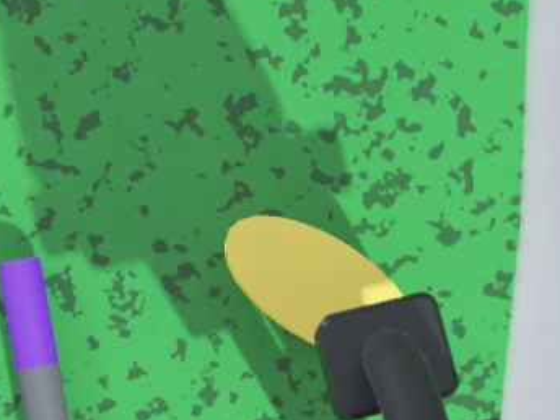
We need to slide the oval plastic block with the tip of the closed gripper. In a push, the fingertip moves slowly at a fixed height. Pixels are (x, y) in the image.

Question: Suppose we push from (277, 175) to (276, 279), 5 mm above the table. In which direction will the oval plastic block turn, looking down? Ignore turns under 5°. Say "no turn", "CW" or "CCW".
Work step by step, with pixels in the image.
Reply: In the image, it goes mostly down.
The center of mass is at (317, 289).
The push's line passes left of the center of mass.
Pushing down, left of the center of mass, turns it counterclockwise.
Answer: CCW
